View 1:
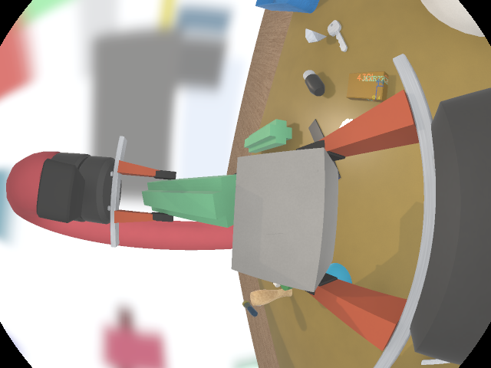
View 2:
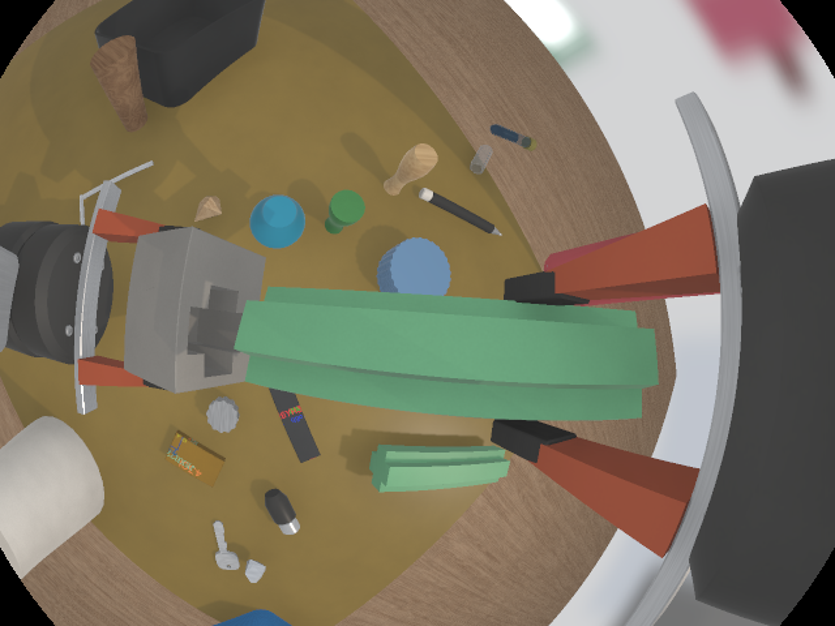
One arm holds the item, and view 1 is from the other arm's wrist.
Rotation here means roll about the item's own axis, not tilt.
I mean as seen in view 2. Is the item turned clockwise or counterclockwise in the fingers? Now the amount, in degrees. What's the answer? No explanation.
Clockwise, 16°
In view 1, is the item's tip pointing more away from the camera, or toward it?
Toward
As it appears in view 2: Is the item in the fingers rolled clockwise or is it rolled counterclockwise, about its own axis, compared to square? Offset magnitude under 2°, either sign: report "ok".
Clockwise
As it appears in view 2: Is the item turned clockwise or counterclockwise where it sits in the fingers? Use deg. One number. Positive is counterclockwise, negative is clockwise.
-16
